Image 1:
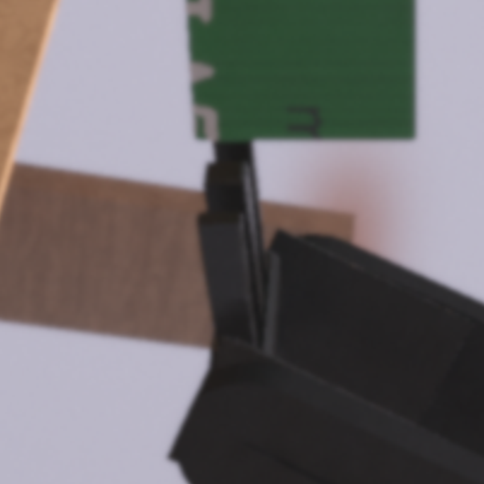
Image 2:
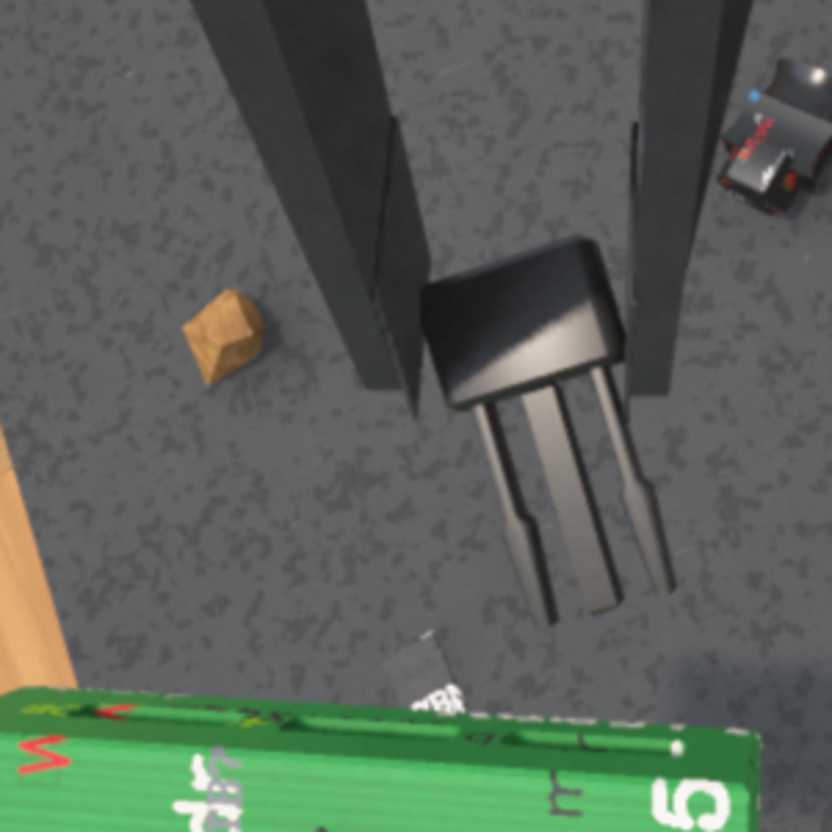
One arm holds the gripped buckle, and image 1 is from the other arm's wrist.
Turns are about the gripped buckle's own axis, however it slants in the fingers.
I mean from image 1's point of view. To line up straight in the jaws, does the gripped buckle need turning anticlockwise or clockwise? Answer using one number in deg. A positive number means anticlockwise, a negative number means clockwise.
-11.3
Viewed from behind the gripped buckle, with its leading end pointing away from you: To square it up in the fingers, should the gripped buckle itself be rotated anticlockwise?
yes
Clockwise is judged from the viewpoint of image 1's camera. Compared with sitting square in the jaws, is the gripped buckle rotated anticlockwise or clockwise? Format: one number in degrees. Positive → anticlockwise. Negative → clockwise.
11.3
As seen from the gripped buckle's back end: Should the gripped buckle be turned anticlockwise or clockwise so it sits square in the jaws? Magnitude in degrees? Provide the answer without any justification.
11.3 degrees anticlockwise
